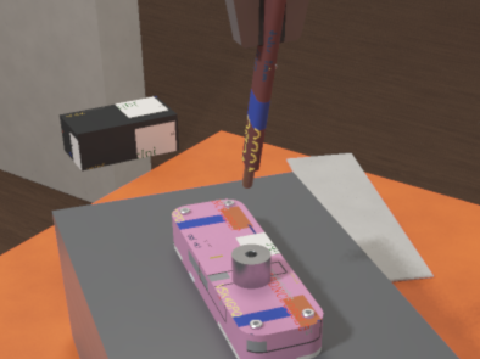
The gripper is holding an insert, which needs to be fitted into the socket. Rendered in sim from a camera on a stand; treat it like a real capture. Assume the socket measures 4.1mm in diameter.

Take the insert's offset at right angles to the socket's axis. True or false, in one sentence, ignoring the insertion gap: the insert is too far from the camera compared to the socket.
True, it is too far from the camera.
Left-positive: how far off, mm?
1.2 mm
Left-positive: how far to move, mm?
-1.2 mm
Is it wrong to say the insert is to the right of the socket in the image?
Yes
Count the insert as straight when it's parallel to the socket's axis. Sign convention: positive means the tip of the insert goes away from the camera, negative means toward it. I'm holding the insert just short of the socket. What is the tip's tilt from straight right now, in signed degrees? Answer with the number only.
15
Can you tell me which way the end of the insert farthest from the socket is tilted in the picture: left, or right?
Right
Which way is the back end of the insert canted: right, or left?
It's canted right.
